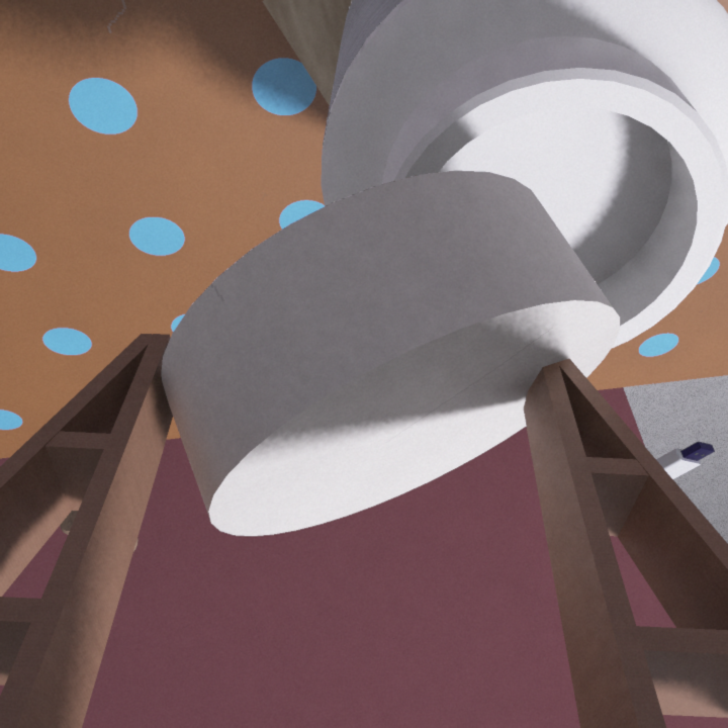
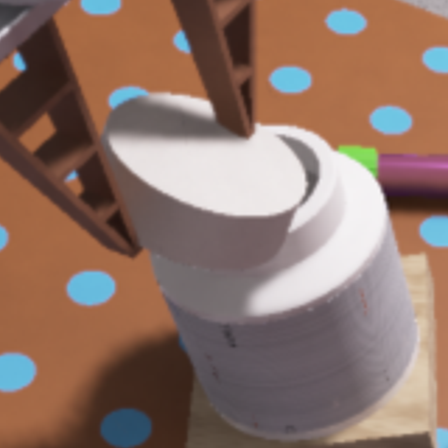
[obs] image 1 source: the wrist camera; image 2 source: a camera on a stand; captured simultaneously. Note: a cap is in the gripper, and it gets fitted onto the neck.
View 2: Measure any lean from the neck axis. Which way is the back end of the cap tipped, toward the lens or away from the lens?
Away from the lens
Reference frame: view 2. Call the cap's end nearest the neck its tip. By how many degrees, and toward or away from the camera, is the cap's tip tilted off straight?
2 degrees, toward the camera.
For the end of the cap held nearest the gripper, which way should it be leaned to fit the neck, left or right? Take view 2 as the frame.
left
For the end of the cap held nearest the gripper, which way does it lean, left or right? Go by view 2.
right
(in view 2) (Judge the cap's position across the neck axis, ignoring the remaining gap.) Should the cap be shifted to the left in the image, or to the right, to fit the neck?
It should be shifted to the right.
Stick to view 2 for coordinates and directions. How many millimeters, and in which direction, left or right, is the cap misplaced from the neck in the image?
20 mm, left
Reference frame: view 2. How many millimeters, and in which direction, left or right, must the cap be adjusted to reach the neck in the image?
20 mm, right
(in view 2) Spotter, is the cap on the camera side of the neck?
Yes
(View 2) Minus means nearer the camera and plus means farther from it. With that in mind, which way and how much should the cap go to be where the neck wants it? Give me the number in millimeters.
+21 mm
